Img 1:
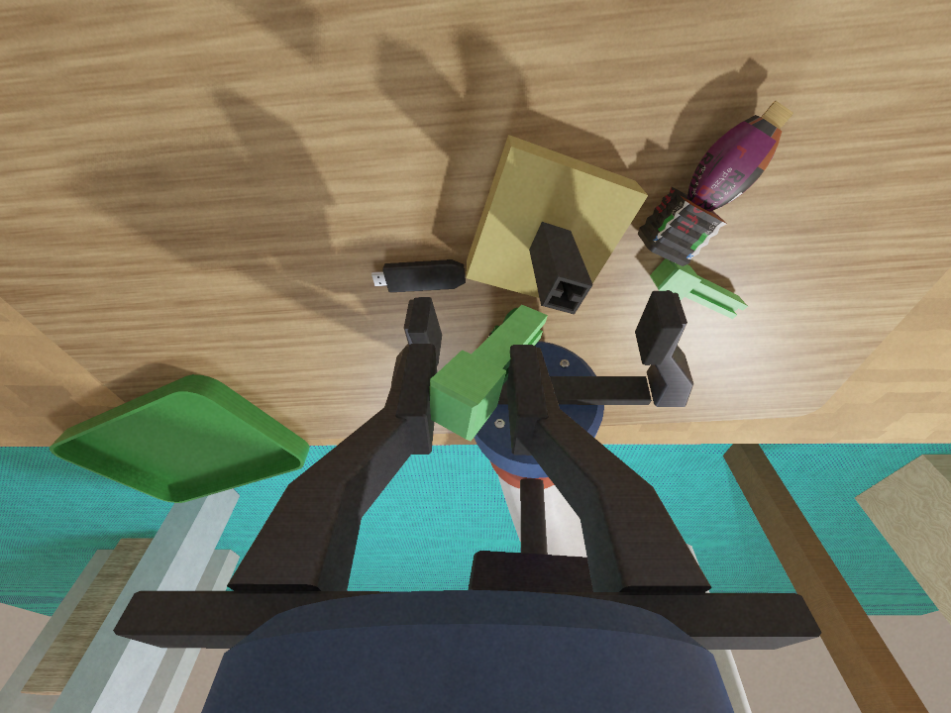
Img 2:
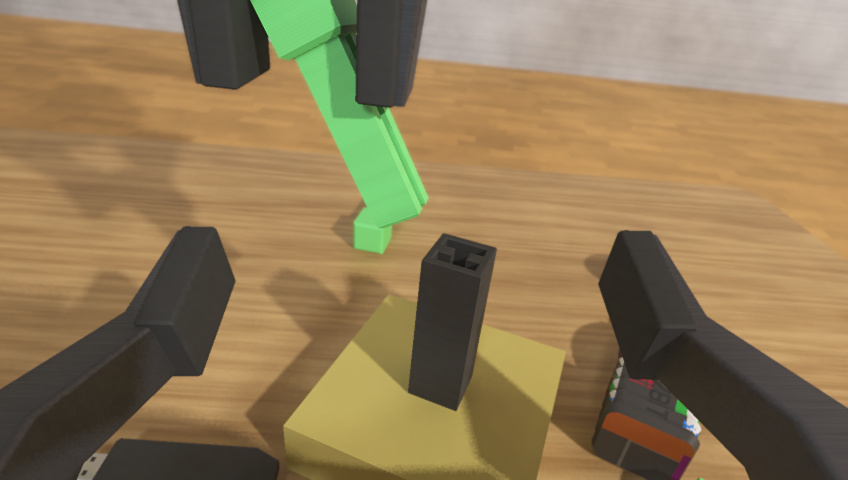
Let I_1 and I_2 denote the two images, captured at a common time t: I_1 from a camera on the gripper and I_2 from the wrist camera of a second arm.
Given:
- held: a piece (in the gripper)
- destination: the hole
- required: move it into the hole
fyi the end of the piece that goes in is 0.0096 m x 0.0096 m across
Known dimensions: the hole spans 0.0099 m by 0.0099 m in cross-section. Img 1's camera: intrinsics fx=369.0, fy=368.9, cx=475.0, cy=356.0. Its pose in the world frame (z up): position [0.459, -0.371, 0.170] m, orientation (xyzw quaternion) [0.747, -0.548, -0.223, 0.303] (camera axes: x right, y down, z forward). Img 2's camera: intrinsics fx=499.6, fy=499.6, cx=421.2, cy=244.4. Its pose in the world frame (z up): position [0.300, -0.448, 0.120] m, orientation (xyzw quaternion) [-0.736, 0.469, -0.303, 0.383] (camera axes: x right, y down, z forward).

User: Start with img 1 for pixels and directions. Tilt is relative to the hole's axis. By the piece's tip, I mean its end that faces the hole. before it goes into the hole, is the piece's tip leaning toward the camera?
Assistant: no

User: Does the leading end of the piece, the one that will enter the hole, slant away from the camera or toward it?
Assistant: away

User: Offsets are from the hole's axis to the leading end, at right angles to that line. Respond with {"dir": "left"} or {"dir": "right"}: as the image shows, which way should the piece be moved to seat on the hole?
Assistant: {"dir": "right"}

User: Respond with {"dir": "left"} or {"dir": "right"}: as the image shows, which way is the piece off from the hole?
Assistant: {"dir": "left"}

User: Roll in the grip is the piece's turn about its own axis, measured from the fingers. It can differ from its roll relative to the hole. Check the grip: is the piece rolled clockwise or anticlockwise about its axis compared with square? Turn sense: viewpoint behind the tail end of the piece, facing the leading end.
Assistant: clockwise

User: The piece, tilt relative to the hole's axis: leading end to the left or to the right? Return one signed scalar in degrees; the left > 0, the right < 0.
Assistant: -25

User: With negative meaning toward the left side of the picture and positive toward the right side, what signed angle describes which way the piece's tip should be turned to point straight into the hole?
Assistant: -25°

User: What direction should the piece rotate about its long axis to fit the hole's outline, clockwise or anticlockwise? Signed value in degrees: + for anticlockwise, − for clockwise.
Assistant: -11

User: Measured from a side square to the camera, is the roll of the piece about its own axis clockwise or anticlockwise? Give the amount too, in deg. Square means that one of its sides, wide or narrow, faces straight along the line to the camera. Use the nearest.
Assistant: anticlockwise, 22°
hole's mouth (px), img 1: (566, 296)
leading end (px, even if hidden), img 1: (531, 320)
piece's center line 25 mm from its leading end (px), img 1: (500, 355)
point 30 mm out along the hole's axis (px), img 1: (584, 353)
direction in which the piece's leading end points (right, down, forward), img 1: [0.49, -0.49, 0.72]
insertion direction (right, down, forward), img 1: [0.00, -0.70, 0.72]
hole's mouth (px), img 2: (460, 252)
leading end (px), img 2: (404, 215)
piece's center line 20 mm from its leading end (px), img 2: (364, 127)
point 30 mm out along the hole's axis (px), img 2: (480, 125)
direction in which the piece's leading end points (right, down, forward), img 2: [0.40, 0.86, 0.31]
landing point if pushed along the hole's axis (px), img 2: (401, 253)
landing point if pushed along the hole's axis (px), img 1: (529, 303)

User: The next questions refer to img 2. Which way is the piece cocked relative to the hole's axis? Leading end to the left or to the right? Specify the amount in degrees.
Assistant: right, 29°

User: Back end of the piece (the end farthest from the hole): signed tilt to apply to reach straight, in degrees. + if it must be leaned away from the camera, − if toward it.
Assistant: -10°

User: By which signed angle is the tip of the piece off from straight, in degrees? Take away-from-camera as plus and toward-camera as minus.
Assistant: -10°

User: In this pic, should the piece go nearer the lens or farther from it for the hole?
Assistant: Farther

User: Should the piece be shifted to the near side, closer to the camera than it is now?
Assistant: No
